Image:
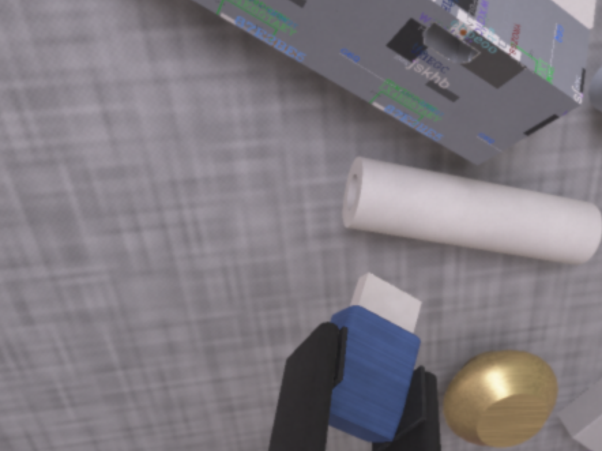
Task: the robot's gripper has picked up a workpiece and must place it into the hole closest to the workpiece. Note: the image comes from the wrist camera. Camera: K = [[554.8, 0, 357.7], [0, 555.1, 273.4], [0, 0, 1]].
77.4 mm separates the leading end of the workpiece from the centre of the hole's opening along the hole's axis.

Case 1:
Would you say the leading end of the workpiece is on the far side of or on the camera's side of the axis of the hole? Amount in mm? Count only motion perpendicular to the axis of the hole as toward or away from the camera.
1.7 mm to the far side
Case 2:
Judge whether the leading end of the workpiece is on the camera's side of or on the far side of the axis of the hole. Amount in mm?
1.7 mm to the far side
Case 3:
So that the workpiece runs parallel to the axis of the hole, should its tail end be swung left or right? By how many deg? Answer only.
3 degrees right
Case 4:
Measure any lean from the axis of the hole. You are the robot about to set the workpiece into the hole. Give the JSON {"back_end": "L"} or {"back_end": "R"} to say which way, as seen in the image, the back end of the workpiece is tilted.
{"back_end": "L"}
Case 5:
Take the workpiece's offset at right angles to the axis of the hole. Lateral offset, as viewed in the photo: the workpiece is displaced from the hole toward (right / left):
Left
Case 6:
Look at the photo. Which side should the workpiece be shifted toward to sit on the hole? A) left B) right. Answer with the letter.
B
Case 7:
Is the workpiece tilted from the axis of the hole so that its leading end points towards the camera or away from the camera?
away
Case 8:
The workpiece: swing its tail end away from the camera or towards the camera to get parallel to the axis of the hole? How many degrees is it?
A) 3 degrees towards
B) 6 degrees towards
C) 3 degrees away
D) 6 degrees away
D
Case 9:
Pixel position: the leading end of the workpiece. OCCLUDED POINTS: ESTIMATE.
(387, 290)
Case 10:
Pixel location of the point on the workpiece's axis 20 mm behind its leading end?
(364, 366)
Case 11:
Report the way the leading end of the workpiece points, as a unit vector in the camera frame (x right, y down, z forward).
[0.28, -0.85, 0.45]
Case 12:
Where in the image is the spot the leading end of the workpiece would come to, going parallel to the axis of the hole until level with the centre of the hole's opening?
(444, 49)
